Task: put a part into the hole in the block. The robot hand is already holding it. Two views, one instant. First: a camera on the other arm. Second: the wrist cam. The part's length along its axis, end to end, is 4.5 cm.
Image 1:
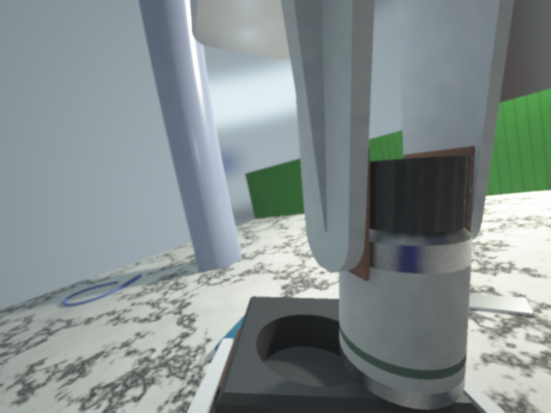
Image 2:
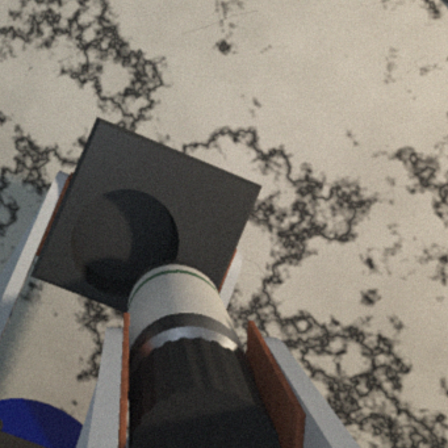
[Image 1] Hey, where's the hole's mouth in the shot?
(311, 342)

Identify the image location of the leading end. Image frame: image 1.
(395, 365)

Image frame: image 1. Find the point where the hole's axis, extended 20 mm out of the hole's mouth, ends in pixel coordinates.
(313, 268)

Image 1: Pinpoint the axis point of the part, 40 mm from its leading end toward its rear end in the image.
(398, 188)

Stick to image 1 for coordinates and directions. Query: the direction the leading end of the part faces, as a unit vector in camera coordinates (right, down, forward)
[0.05, 0.99, 0.12]

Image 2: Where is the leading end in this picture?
(172, 300)

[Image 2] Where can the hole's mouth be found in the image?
(125, 243)

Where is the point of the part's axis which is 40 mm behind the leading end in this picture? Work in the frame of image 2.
(198, 428)

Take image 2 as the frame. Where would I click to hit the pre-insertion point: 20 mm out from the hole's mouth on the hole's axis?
(131, 273)

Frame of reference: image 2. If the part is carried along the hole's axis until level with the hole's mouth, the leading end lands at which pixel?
(171, 297)

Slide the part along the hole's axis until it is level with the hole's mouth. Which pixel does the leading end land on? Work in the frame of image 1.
(395, 370)

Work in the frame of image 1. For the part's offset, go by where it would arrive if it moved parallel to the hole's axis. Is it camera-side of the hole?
Yes.

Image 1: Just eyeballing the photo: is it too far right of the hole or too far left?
It's too far right.

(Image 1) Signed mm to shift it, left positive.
19.8 mm

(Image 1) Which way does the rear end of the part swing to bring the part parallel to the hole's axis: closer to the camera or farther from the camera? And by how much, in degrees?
farther, 5 degrees

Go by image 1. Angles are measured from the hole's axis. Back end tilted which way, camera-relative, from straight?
Toward the camera.

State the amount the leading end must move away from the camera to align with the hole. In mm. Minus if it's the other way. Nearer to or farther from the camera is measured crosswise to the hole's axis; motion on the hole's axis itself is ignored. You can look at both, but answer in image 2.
-18.7

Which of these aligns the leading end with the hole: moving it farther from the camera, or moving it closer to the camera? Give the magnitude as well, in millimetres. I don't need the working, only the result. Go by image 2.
closer, 18.7 mm
